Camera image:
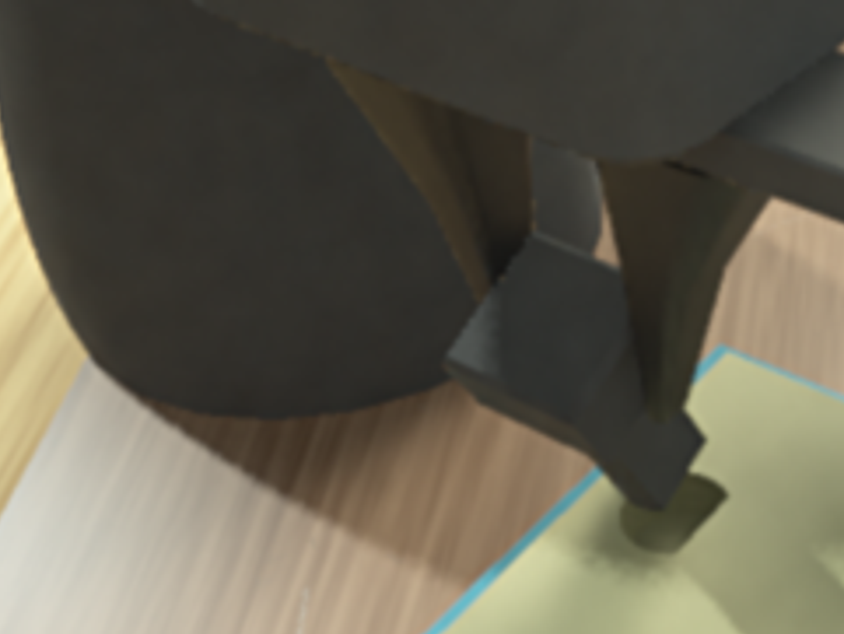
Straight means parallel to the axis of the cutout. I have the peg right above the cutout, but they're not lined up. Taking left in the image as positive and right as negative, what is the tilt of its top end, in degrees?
14°
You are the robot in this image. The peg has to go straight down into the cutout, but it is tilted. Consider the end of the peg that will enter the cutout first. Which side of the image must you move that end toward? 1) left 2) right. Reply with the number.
1
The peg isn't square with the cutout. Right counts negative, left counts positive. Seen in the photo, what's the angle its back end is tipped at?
14°
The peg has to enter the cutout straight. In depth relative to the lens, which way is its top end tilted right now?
Toward the lens
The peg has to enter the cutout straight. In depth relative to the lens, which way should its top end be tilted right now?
Away from the lens
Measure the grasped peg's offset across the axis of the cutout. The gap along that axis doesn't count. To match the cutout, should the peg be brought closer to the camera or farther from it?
Closer
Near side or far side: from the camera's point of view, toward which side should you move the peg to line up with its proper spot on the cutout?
Near side
